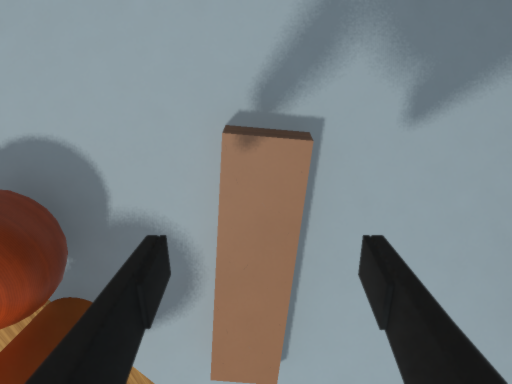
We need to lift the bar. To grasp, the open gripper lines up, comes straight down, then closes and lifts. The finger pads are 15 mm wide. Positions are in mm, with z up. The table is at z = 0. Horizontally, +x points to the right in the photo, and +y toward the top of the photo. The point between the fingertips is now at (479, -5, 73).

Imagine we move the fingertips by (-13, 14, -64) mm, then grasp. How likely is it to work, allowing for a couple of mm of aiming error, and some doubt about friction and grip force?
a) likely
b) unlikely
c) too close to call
b

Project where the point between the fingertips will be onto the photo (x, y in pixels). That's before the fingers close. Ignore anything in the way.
(235, 152)

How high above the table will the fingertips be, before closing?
9 mm

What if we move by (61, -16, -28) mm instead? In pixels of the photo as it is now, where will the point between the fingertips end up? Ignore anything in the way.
(414, 251)

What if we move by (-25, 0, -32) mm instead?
(200, 209)

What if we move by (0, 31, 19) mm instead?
(265, 189)

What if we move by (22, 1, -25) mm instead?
(320, 216)
